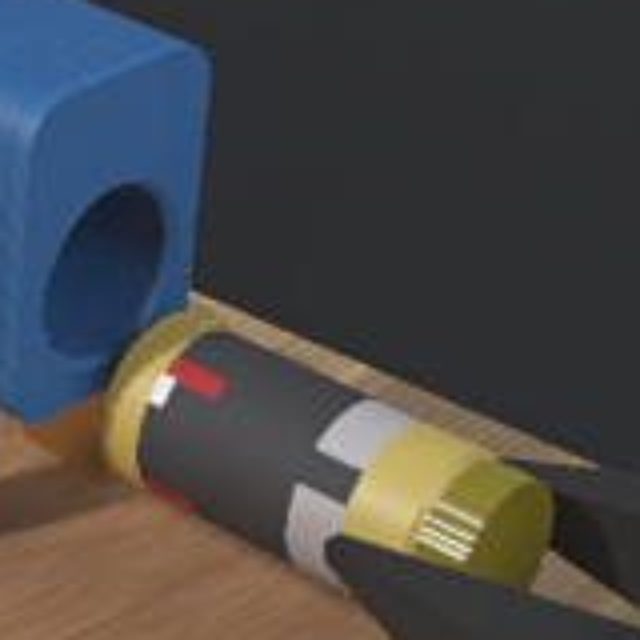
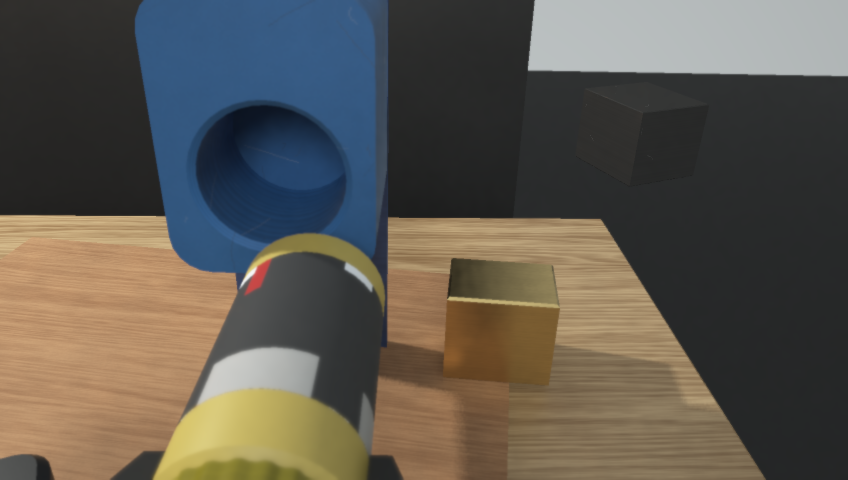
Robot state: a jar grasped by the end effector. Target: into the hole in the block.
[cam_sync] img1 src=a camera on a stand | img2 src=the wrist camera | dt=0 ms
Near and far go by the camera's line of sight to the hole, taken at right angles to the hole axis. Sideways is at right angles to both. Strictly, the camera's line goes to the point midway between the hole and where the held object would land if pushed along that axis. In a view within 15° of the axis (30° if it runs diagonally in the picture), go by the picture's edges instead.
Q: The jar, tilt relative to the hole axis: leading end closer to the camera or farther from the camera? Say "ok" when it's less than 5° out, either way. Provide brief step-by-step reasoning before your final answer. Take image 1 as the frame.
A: If it were straight, the jar would be seen about 59° from end-on
It's seen about 59° from end-on
Its tail end leans 59 - 59 = 0°
So: ok
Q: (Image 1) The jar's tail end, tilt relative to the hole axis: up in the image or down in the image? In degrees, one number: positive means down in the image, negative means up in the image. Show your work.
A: Leading end at [151, 391]
50 mm back along its center line: [321, 475]
If it were straight, that would be at [320, 476]
The difference has a component of 1.9 px up in the image
At about 4.42 px/mm, that's 1.9 / 4.42 = 0.4 mm
Its tail end leans asin(0.4 / 50) = 0° that way
So: 0
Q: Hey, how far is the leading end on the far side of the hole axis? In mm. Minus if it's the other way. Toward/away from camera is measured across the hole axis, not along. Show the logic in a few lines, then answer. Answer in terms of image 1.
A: Image 1: leading end at [151, 391], hole at [111, 275]
Image 2: leading end at [315, 292], hole at [269, 180]
Let g be the gap along the axis, d the offset away from image 1's camera, and s the offset downward in image 1
s ≈ 20.2 mm
In image 1 it looks 20.3 mm out along the axis: 0.84 g + 0.55 d - 0.01 s = 20.3
In image 2 it looks 27.4 mm across the axis (right is positive): 0.99 d - 0.11 s = 27.4
Solving: g = 4.8 mm, d = 29.9 mm
So: 29.9
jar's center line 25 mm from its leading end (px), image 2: [303, 341]
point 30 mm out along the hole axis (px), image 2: [244, 228]
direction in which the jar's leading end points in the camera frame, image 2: [0.00, -0.46, 0.89]
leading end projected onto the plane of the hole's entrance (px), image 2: [318, 283]
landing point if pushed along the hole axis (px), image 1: [134, 383]
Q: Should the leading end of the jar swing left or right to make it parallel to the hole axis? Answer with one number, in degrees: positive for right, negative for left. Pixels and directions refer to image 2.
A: 0
